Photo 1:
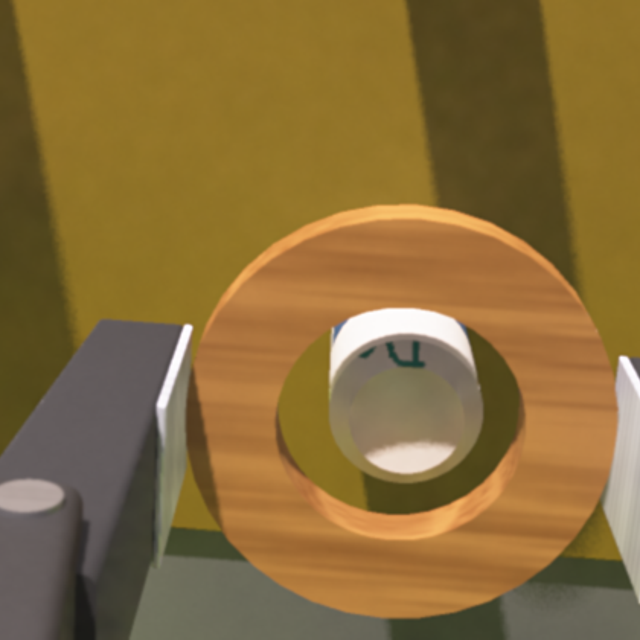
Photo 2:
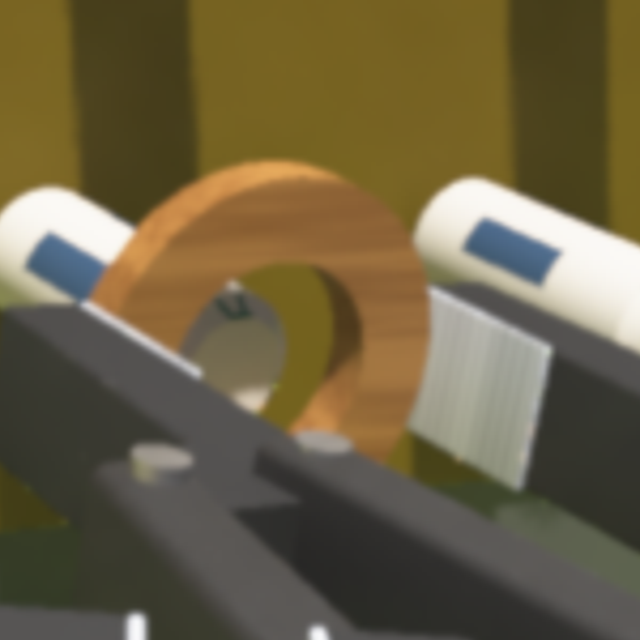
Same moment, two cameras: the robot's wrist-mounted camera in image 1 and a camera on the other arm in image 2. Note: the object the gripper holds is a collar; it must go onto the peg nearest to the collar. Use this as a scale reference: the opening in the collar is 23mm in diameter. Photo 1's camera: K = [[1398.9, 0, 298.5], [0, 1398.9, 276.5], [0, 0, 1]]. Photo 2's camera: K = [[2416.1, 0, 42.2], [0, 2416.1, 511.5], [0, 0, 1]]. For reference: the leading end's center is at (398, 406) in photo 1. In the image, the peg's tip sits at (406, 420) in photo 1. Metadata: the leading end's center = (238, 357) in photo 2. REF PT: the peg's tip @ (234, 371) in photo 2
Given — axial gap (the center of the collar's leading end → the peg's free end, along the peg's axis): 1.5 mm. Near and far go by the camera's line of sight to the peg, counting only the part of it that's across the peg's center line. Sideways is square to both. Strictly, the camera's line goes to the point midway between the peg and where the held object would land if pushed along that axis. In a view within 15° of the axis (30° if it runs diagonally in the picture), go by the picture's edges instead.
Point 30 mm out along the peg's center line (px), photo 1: (421, 574)
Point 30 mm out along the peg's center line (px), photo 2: (422, 484)
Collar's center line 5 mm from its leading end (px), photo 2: (267, 374)
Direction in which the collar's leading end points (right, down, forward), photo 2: [-0.50, -0.39, 0.77]
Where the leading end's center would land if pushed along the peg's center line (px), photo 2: (229, 352)
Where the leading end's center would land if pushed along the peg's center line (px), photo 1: (397, 400)
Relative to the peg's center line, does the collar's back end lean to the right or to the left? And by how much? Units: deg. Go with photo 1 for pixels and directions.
0.0°
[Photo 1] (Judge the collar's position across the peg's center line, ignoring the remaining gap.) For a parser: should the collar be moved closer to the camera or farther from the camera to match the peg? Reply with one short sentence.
It should be moved farther from the camera.
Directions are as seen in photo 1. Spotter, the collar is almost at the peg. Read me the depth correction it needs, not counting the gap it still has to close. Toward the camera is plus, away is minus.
-2 mm
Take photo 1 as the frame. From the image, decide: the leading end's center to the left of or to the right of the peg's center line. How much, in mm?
Left, 1 mm
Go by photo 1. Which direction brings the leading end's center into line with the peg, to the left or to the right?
Right
